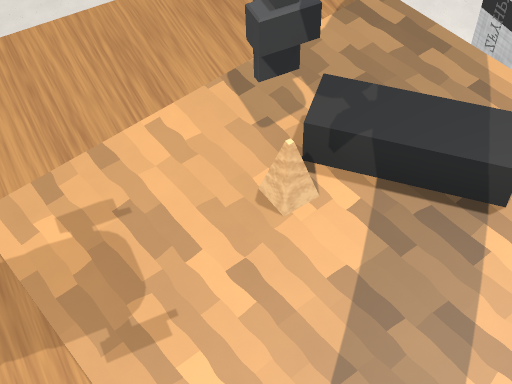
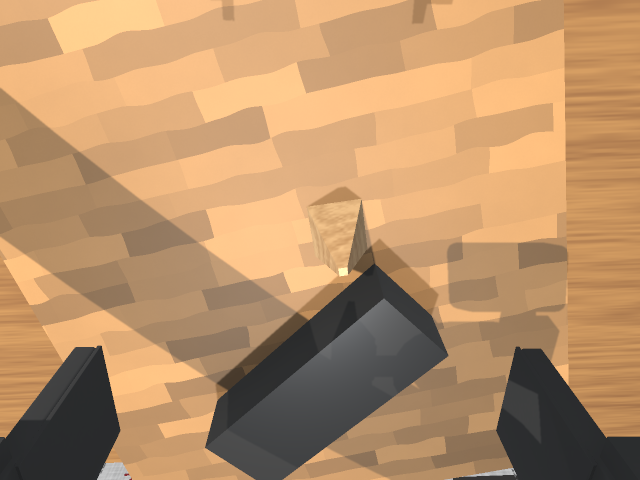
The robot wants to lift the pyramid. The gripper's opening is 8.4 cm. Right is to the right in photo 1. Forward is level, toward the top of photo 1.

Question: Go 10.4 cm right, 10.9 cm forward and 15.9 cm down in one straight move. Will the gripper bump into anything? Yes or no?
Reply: Yes
